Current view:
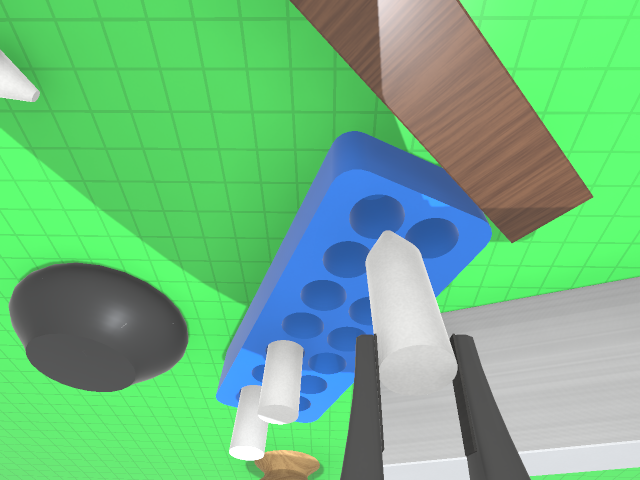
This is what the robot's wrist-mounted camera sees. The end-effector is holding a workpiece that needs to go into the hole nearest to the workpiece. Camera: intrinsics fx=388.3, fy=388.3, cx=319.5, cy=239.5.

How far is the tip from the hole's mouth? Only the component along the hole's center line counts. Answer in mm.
6 mm
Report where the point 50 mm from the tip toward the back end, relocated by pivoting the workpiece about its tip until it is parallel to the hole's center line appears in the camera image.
[406, 354]
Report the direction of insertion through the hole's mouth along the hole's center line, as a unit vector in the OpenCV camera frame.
[0.03, -0.64, 0.77]
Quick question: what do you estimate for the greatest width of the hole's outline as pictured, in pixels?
56 px
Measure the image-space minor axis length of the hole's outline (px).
44 px
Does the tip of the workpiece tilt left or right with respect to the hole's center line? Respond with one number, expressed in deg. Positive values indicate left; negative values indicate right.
1.7
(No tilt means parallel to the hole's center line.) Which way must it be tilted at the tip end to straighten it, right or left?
right
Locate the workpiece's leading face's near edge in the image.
[386, 230]
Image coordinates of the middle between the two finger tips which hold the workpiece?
[412, 339]
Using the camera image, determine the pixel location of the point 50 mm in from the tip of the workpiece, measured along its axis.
[410, 340]
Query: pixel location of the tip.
[387, 235]
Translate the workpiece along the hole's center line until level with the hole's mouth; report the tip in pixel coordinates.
[386, 226]
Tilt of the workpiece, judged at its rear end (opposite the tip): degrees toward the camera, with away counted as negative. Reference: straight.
6.4°
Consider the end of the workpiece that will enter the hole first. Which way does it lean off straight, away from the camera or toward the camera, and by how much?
Away from the camera, 6.4°
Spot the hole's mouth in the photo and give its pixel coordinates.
[376, 217]
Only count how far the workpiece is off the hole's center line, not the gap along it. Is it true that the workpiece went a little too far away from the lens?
Yes
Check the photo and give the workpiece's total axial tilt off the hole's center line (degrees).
6.6 deg
